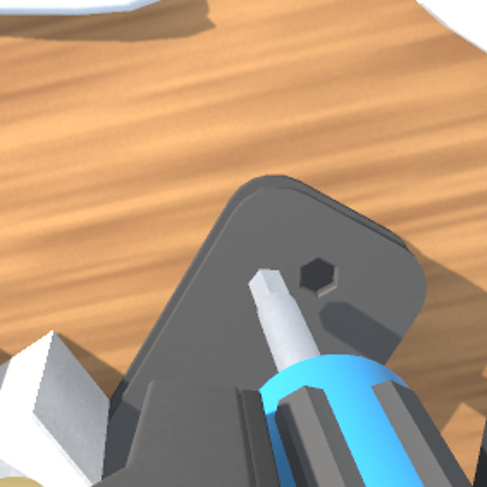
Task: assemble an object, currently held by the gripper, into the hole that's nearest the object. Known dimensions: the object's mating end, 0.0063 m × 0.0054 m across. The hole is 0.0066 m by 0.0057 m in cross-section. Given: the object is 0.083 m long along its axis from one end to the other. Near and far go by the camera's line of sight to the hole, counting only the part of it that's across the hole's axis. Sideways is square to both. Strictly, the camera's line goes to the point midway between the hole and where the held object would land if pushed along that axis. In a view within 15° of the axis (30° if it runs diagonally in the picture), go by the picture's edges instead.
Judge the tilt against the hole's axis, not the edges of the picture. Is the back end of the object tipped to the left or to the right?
right

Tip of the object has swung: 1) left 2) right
1

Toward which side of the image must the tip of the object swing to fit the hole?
Right

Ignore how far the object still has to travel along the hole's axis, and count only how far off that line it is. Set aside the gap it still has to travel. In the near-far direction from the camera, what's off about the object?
It's too near the camera.

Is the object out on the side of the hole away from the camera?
No

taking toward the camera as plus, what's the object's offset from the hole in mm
+5 mm

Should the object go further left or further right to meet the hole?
right

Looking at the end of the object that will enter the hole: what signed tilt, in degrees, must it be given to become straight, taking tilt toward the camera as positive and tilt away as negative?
-3°

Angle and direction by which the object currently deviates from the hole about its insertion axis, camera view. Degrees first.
23° counterclockwise

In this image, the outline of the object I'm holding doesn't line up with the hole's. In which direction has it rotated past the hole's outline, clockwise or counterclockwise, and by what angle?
Counterclockwise, 23°.
